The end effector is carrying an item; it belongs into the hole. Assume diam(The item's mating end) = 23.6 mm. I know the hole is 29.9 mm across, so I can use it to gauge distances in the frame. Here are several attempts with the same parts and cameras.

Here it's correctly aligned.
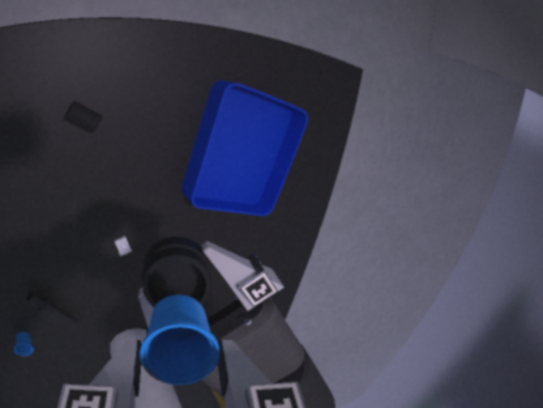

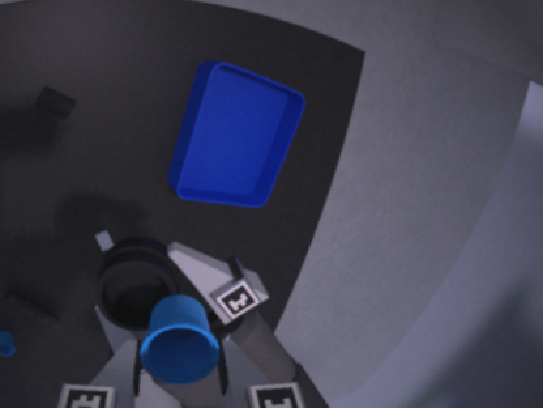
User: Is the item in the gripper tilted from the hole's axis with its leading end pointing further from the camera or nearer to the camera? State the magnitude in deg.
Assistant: Further, 1.4 degrees

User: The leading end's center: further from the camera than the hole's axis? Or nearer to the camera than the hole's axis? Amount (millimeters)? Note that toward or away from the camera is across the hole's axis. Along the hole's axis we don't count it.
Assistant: Further, 7.7 mm

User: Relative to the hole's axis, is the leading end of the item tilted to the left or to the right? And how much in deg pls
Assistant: Right, 0.2 degrees

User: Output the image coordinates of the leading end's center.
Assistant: (178, 318)

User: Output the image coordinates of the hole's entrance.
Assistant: (135, 298)

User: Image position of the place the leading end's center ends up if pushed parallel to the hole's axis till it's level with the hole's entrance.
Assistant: (178, 316)

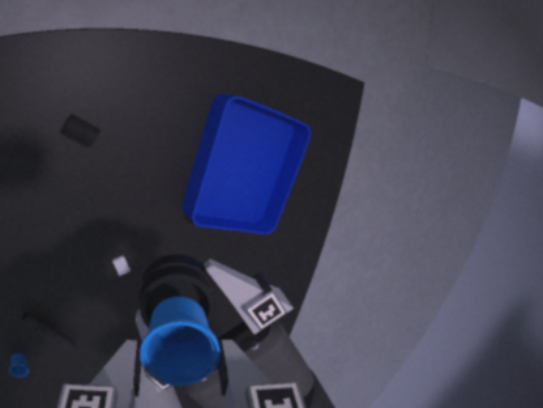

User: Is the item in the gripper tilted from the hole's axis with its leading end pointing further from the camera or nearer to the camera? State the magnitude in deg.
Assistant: 0.0 degrees

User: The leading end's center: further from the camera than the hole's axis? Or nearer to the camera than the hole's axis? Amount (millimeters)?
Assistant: Nearer, 0.2 mm

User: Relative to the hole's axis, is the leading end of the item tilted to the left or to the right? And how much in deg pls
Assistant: Right, 0.2 degrees

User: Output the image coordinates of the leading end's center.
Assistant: (178, 321)

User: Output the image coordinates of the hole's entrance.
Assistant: (177, 309)

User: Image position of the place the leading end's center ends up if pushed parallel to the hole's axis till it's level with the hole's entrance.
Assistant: (177, 309)

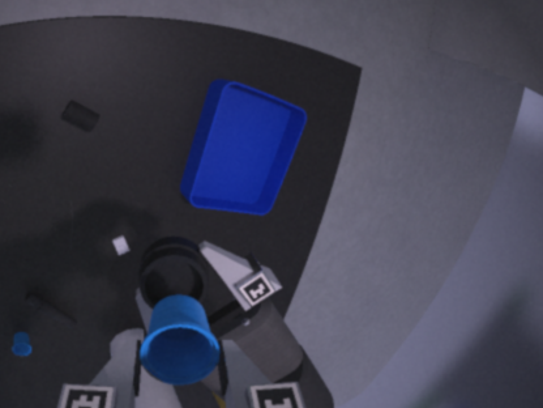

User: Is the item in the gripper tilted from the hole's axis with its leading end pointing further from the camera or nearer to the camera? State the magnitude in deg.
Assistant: Further, 0.2 degrees

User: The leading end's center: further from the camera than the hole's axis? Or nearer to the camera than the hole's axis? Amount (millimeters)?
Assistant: Further, 0.4 mm

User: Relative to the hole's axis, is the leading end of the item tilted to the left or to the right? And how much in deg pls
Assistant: Right, 0.2 degrees

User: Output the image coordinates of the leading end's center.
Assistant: (178, 318)

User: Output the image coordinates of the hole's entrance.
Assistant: (174, 287)

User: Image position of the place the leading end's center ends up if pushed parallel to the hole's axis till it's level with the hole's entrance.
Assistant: (176, 288)

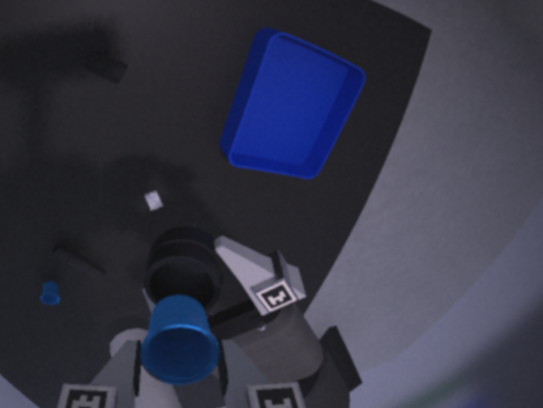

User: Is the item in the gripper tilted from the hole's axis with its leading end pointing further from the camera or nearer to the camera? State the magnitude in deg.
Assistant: Further, 13.0 degrees

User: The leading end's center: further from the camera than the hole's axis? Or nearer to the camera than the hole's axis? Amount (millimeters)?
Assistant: Further, 5.0 mm

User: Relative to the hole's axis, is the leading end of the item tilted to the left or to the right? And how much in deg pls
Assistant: Left, 7.3 degrees

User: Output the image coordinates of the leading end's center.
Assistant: (178, 318)

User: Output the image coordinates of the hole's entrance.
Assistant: (181, 288)

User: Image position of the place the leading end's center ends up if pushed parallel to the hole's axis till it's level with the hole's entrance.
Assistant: (182, 297)

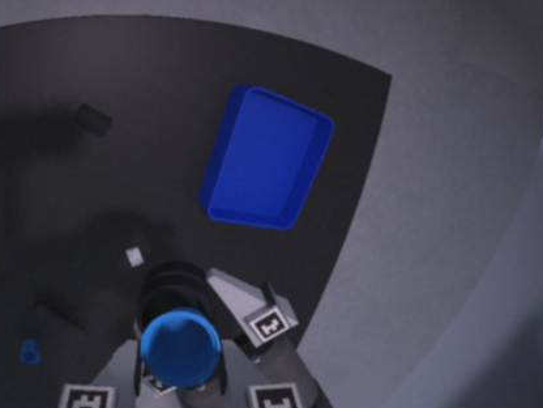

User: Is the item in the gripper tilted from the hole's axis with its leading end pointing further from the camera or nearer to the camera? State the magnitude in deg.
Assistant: Further, 20.8 degrees

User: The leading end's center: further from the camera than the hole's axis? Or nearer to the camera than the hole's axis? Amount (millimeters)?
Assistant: Further, 3.3 mm

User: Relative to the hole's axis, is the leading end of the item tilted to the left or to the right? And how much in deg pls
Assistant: Right, 2.8 degrees

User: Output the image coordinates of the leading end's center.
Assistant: (184, 333)

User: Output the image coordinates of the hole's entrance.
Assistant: (174, 320)

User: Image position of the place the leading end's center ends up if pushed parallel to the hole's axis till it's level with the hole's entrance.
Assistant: (184, 327)

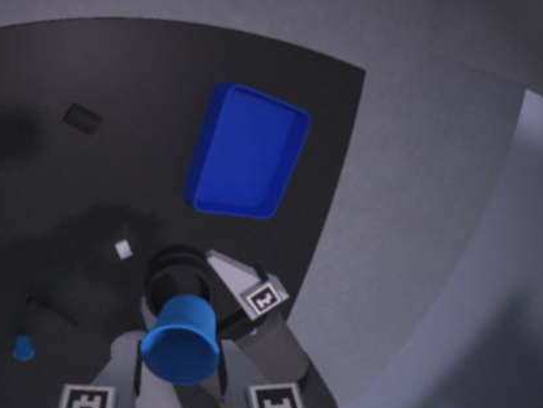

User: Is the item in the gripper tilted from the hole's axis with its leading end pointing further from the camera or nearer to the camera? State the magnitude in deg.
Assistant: Nearer, 0.2 degrees

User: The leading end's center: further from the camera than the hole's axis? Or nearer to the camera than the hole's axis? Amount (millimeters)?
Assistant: Nearer, 2.5 mm

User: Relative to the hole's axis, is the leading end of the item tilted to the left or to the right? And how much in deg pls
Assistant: Right, 10.0 degrees

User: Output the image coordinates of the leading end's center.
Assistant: (188, 318)

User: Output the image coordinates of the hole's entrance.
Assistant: (180, 297)

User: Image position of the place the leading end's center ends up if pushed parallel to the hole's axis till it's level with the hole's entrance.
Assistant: (185, 292)

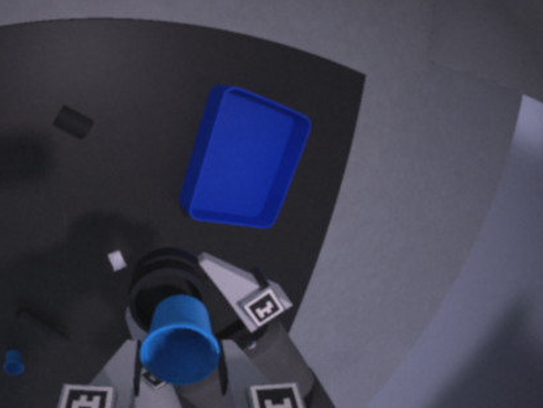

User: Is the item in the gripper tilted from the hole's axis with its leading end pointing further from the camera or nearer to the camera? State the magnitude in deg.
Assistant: Nearer, 3.0 degrees

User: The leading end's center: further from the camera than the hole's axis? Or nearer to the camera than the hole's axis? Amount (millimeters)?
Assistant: Further, 4.3 mm

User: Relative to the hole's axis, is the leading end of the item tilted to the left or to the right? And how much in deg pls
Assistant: Right, 2.8 degrees

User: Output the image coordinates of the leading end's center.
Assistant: (181, 318)

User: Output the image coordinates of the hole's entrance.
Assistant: (168, 306)

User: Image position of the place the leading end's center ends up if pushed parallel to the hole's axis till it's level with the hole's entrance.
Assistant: (180, 314)
